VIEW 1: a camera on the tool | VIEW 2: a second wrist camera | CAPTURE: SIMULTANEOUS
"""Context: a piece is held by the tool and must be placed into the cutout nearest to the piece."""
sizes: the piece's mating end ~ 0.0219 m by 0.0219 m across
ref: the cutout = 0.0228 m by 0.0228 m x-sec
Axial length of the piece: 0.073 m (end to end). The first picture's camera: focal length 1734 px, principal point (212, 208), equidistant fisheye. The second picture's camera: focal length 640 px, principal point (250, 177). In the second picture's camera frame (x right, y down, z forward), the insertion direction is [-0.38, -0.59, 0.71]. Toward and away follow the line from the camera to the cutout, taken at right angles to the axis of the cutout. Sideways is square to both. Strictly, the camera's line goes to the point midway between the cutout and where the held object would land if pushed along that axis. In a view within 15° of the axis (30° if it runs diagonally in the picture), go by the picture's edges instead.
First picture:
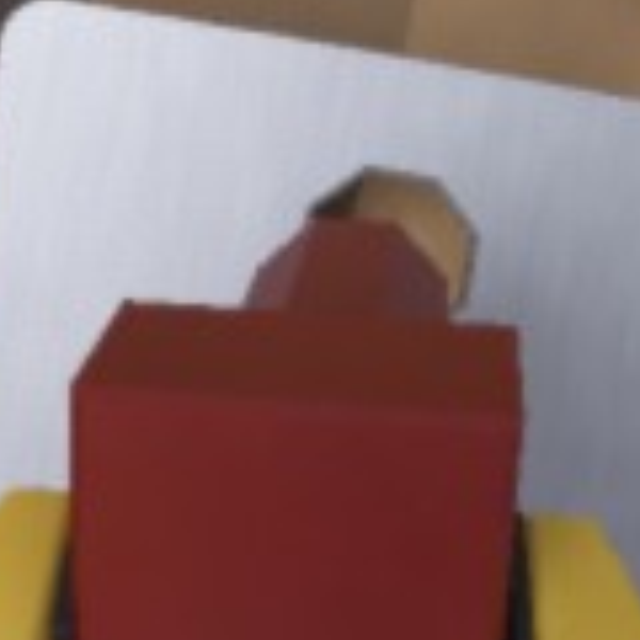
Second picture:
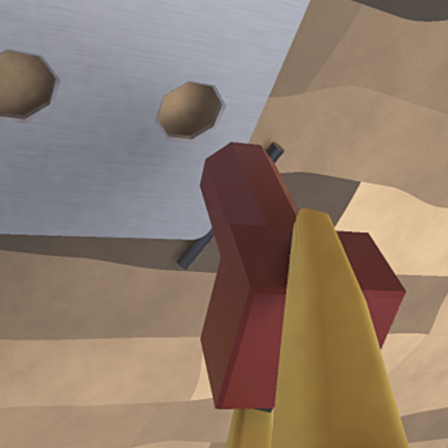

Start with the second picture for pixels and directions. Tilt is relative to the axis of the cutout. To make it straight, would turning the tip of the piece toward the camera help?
Yes

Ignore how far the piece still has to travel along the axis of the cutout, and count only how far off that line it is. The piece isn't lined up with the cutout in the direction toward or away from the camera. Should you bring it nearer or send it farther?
Farther
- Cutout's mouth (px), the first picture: (387, 257)
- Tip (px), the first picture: (351, 311)
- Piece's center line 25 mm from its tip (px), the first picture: (334, 388)
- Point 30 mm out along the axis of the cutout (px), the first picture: (400, 279)
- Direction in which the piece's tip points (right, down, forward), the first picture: [0.14, -0.25, 0.96]
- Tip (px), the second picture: (237, 175)
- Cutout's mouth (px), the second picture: (191, 113)
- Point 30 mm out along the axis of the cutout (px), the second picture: (219, 161)
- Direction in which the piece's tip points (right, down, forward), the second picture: [-0.22, -0.51, 0.83]
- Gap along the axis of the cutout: 47 mm
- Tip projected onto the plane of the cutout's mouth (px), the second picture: (189, 96)
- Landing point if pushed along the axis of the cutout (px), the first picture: (340, 270)

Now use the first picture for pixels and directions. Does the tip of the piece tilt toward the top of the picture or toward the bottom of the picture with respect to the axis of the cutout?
Up

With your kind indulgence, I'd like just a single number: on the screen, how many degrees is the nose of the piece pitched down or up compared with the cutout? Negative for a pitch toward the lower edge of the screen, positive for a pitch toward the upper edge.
+11°
